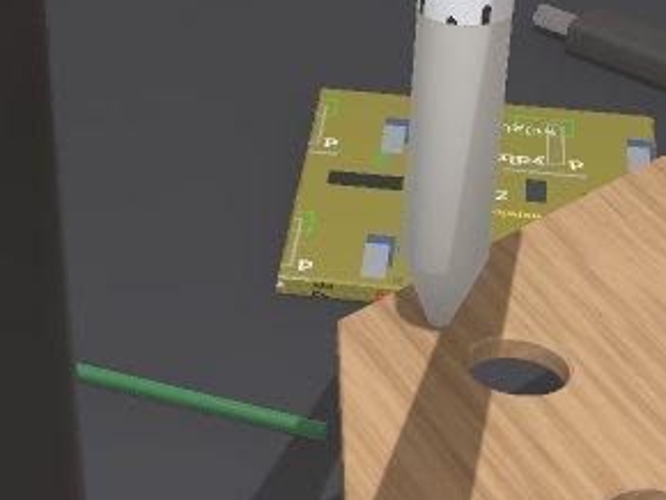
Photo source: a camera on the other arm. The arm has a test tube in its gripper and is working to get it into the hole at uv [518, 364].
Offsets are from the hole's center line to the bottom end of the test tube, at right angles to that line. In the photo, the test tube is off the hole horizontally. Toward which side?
The left side

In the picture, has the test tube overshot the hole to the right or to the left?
It has overshot to the left.

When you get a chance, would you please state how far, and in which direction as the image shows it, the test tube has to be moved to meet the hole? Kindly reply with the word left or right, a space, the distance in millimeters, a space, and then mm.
right 12.7 mm

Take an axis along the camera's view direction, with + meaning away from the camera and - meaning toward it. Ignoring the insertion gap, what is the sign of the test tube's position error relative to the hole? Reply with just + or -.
+

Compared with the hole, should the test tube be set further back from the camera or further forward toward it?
Further forward

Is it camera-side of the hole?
No.

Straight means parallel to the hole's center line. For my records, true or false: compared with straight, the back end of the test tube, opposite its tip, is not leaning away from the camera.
False

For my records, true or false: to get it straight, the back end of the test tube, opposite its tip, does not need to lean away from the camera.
True

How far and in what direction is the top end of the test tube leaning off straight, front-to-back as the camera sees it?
3° away from the camera

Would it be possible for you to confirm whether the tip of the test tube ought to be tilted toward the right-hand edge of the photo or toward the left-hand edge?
It ought to be tilted toward the left-hand edge.

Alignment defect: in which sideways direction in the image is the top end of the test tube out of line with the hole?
Left

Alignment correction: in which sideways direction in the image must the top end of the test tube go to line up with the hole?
Right
